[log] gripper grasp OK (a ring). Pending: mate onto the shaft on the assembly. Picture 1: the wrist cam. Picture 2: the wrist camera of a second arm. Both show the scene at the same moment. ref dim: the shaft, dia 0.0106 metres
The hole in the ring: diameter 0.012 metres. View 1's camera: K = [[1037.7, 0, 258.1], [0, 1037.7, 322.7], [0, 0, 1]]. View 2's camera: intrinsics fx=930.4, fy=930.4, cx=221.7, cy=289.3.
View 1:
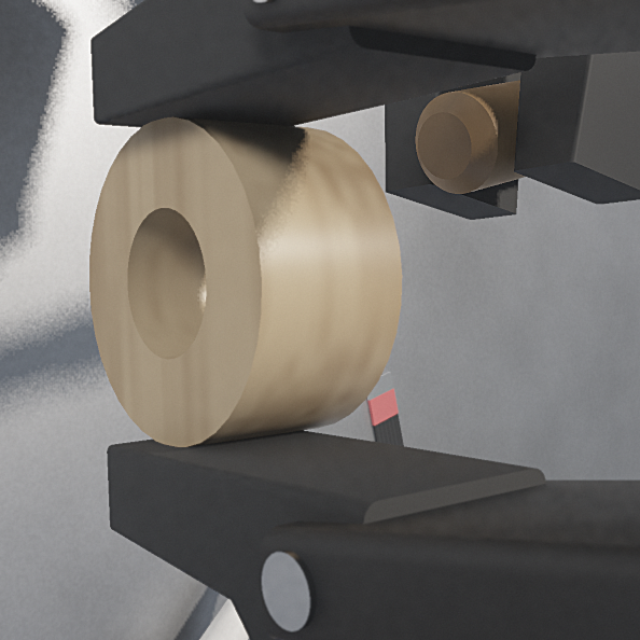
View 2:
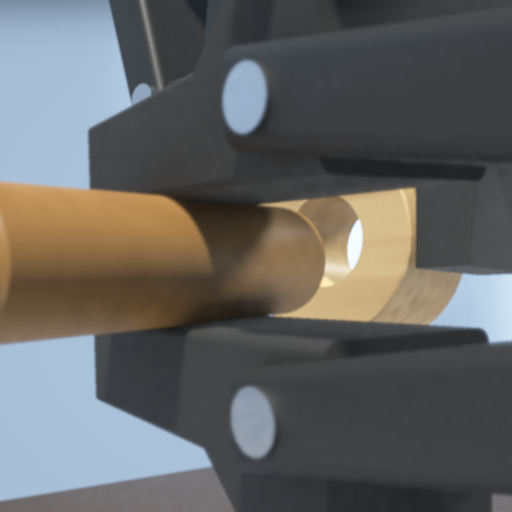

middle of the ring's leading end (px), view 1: x=299, y=279
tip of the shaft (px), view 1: x=444, y=146
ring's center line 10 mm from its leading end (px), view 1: x=203, y=282
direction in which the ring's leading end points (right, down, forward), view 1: [0.81, -0.05, 0.59]
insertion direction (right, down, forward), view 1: [0.74, -0.25, 0.63]
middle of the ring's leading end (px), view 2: x=323, y=240
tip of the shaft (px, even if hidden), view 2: x=285, y=260
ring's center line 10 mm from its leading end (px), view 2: x=368, y=246
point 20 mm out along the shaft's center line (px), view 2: x=365, y=260
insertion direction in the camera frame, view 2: [-0.53, 0.03, -0.85]
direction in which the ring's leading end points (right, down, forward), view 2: [-0.69, -0.04, -0.72]
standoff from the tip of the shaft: 25.9 mm
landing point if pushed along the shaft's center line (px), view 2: x=214, y=236
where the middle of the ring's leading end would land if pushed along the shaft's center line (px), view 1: x=479, y=223
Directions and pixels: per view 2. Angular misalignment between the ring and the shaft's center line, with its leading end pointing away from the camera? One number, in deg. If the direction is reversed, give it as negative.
12
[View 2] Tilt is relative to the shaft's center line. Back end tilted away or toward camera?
toward
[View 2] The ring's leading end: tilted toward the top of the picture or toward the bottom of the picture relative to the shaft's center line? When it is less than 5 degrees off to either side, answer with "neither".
neither
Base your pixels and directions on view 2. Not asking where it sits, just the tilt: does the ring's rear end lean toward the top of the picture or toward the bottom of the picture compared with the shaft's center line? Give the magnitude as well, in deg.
down, 4 degrees
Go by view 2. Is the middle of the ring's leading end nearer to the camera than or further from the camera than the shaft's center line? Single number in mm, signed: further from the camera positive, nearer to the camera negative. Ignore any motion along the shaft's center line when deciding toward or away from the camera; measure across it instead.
8.5
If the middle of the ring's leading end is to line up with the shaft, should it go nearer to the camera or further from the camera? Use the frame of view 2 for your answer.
nearer
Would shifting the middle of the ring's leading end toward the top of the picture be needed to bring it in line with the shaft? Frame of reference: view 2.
no
